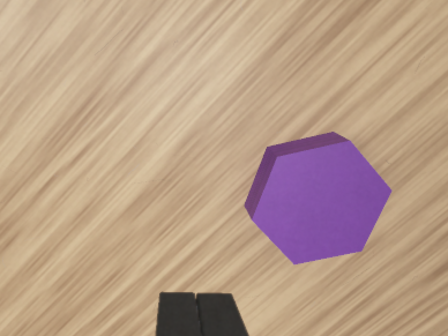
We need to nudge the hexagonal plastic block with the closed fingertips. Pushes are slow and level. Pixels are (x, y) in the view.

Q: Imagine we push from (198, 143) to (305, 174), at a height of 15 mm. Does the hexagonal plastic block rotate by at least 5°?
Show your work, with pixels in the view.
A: In the view, it goes mostly right.
The center of mass is at (313, 198). Projected to the push's height, it's at (316, 201).
The push's line passes above the center of mass.
Pushing right, above the center of mass, turns it clockwise.
Answer: Yes.
